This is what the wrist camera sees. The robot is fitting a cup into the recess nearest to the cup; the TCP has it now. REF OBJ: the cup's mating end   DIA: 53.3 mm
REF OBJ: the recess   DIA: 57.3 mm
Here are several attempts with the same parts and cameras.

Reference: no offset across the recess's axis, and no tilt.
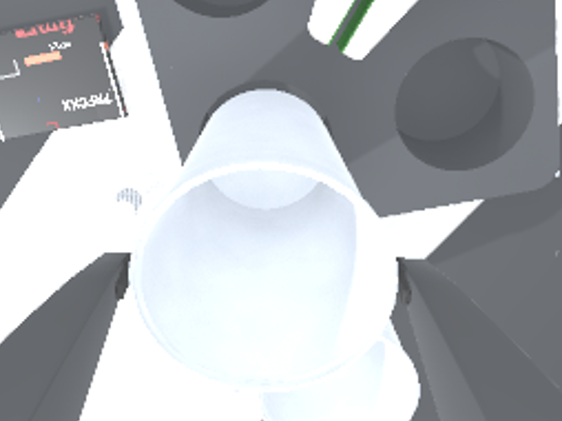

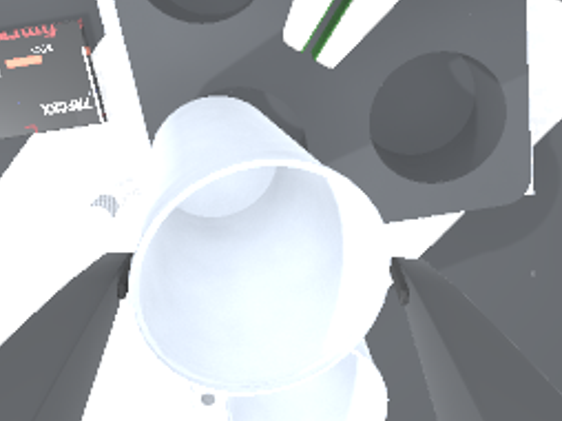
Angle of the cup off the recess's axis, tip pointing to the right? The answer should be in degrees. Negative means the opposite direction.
-12.5

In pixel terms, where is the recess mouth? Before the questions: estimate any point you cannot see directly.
(240, 152)

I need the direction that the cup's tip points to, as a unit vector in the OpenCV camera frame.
[-0.22, -0.32, 0.92]

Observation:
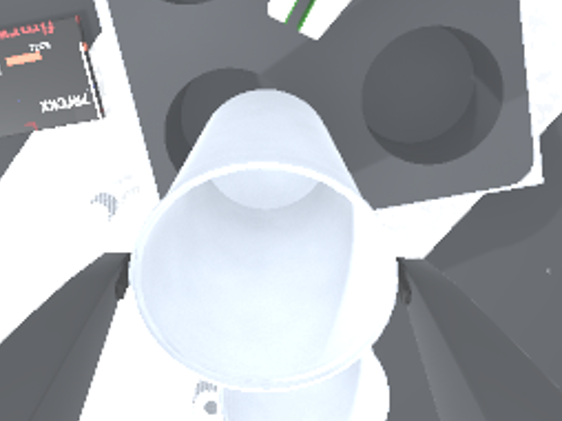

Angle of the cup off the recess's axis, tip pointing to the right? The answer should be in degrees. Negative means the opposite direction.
-2.1

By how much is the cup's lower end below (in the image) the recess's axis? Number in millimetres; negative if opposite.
5

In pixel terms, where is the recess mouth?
(231, 136)

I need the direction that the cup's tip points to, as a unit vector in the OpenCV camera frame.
[0.00, -0.35, 0.94]
